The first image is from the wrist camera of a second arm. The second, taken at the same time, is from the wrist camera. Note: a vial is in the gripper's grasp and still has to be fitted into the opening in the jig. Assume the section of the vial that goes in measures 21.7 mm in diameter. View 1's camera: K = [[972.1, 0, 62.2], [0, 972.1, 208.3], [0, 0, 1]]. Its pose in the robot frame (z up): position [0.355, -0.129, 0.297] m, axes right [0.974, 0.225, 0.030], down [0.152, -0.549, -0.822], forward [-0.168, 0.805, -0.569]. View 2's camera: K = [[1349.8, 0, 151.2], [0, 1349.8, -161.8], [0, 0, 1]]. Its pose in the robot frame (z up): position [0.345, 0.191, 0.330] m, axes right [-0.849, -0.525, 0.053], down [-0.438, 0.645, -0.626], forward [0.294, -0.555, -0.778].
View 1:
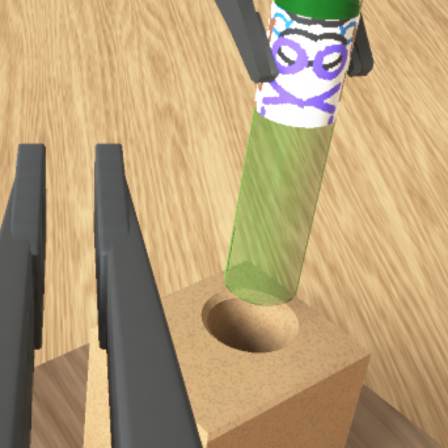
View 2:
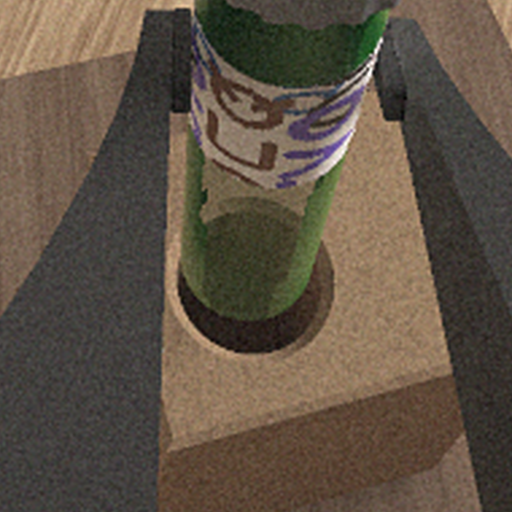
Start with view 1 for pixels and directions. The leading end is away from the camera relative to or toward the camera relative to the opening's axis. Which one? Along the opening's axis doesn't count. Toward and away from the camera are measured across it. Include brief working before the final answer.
View 1: leading end at (259, 286), opening at (249, 319)
View 2: leading end at (245, 256), opening at (250, 276)
Let g be the gap along the axis, d the offset away from view 1's camera, and s the offset to the right in view 1
s ≈ 1.1 mm
In view 1 it looks 10.3 mm out along the axis: 0.77 g + 0.64 d = 10.3
In view 2 it looks 2.8 mm out along the axis: 0.37 g - 0.89 d + 0.26 s = 2.8
Solving: g = 11.7 mm, d = 2.0 mm
=> away
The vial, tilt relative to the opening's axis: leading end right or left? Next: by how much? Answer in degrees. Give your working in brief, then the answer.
Leading end at (259, 286)
50 mm back along its center line: (290, 135)
If it were straight, that would be at (287, 141)
The difference has a component of 2.2 px right
At about 3.8 px/mm, that's 2.2 / 3.8 = 0.6 mm
Its upper end leans asin(0.6 / 50) = 1° that way, so its leading end points left
=> 1° left
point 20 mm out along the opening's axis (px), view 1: (259, 267)
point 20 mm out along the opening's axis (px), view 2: (263, 229)
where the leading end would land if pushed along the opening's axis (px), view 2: (238, 282)
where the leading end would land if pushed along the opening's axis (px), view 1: (254, 316)
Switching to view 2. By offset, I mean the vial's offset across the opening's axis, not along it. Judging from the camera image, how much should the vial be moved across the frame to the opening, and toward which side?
1.6 mm toward the right
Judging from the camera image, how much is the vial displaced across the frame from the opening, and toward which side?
1.6 mm toward the left
